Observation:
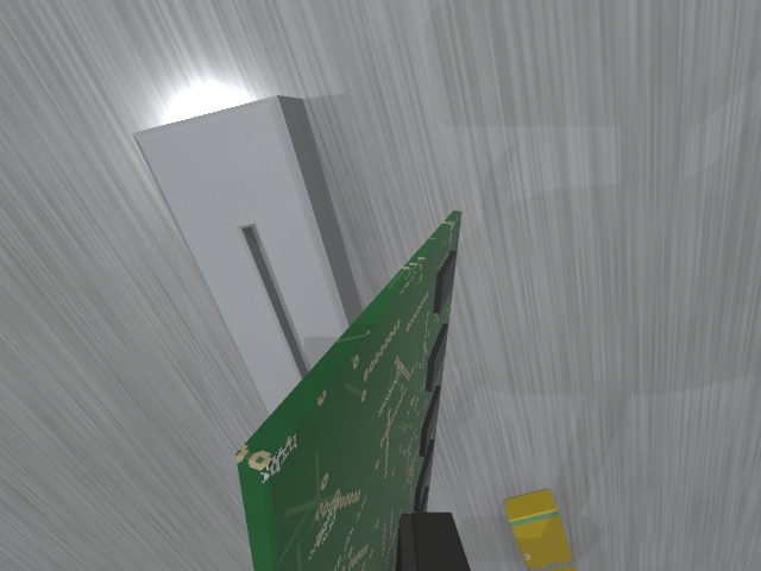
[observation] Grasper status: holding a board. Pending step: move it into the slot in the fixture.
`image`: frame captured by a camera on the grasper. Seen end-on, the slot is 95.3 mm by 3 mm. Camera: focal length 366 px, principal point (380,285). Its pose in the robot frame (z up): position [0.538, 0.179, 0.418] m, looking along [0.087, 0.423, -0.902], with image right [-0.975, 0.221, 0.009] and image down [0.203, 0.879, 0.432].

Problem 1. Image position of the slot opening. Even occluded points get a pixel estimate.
(313,394)

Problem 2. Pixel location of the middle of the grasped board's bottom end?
(435,407)

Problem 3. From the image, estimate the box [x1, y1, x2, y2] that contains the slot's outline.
[242, 231, 360, 503]

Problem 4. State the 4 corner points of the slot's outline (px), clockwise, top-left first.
(242,234), (255,231), (360,501), (351,503)

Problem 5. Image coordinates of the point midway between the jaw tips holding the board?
(369,538)

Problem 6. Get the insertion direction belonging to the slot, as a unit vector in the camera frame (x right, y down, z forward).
[-0.01, -0.43, 0.90]

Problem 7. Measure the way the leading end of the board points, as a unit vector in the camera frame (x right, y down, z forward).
[0.33, -0.35, 0.88]

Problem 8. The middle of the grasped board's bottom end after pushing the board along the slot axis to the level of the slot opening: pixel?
(429,377)

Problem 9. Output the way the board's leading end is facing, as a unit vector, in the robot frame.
[-0.31, 0.14, -0.94]

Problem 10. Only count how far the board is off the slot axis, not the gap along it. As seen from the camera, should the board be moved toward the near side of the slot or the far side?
far

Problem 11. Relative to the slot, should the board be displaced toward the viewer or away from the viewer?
Away from the viewer

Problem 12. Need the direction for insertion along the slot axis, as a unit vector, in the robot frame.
[0.00, 0.00, -1.00]

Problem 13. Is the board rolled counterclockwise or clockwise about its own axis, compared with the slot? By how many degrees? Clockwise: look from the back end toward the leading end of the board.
clockwise, 14°

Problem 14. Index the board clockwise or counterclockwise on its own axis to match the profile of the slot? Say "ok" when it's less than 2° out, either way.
counterclockwise

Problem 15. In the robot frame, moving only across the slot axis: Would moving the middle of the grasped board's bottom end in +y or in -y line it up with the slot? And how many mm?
-y, 1.7 mm

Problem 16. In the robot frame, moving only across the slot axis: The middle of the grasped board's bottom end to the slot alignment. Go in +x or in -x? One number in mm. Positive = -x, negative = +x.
-31.7

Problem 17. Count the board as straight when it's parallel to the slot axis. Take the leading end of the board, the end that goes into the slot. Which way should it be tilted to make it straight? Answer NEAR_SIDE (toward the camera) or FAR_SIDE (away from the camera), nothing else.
NEAR_SIDE

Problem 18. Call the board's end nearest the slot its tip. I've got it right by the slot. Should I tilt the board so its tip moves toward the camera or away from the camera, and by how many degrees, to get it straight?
Tip toward the camera, 3°
